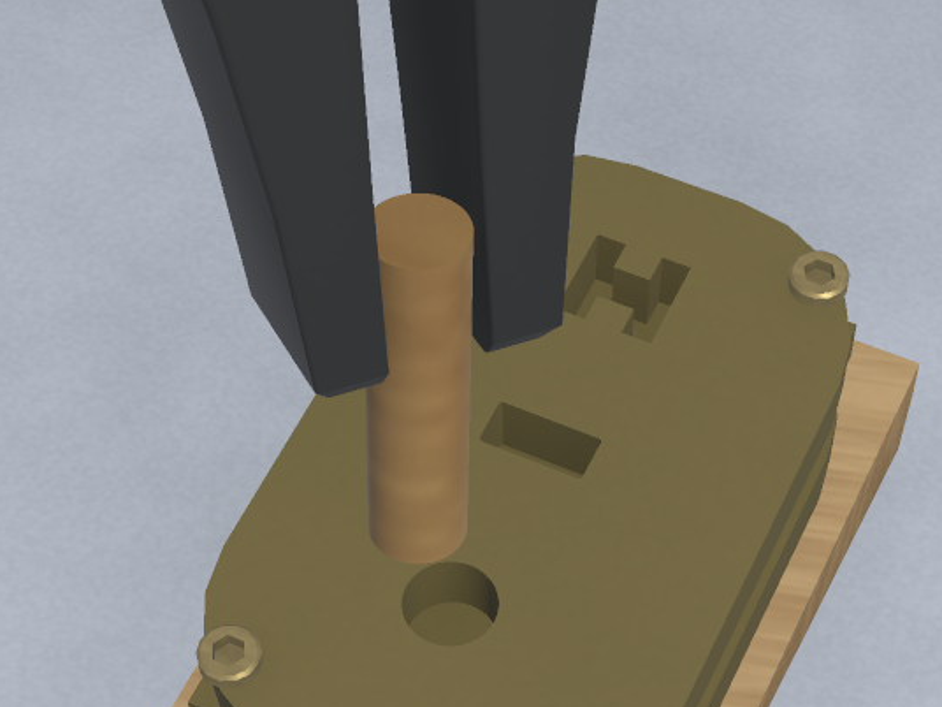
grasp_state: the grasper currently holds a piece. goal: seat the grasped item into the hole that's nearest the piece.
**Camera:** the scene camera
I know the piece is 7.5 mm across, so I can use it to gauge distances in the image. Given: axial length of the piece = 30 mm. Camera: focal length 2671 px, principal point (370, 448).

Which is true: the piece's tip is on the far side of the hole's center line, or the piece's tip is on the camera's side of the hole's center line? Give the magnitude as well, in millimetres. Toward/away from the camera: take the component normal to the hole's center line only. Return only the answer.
0.4 mm to the camera's side
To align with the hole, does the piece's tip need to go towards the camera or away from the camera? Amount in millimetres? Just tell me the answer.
0.4 mm away
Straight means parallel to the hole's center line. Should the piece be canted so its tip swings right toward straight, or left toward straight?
Right
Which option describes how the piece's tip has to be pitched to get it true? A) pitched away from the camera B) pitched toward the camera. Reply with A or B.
A
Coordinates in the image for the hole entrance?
(450, 603)
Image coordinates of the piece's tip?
(417, 525)
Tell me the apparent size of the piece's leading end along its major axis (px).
99
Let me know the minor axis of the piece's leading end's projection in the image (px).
75
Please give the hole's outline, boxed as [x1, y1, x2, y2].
[401, 561, 498, 646]
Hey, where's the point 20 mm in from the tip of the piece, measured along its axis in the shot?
(417, 340)
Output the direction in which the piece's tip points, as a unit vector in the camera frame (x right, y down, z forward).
[0.01, 0.67, 0.74]
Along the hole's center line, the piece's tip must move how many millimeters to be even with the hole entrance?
12.6 mm
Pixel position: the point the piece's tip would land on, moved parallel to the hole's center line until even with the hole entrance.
(422, 609)
